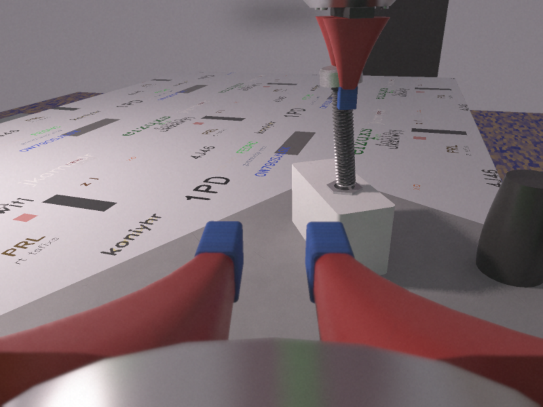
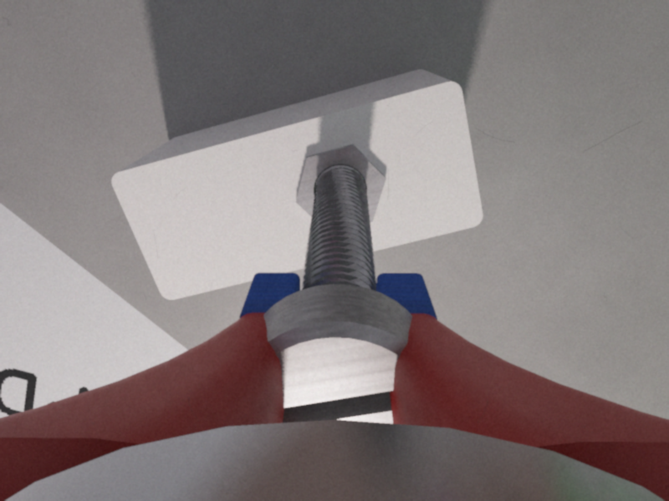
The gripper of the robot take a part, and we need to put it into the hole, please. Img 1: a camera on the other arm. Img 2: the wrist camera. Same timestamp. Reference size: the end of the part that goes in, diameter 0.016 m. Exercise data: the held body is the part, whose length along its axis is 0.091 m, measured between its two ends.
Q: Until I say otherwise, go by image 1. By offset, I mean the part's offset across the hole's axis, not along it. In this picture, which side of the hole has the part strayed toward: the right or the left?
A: It has strayed toward the right.
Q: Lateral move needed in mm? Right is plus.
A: -1 mm
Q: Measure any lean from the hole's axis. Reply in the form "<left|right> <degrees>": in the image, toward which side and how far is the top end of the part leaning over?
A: left 6
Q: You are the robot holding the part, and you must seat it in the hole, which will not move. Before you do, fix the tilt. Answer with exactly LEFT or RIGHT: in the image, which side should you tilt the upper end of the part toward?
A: RIGHT
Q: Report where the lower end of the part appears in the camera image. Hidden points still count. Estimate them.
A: (346, 183)
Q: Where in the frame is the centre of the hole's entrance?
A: (344, 186)
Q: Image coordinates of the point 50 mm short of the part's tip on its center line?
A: (343, 122)
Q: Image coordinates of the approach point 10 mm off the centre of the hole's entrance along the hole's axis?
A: (345, 174)
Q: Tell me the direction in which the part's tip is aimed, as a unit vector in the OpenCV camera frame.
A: [0.12, 0.90, 0.42]
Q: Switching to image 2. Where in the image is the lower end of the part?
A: (340, 188)
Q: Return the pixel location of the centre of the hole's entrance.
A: (340, 190)
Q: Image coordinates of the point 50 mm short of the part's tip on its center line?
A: (339, 271)
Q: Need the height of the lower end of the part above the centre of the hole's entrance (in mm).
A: 2 mm
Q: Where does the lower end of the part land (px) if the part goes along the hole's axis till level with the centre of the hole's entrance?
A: (340, 186)
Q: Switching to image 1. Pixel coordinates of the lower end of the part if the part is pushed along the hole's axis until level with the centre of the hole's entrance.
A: (345, 186)
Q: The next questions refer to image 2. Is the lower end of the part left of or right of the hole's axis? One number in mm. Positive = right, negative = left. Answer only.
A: 0
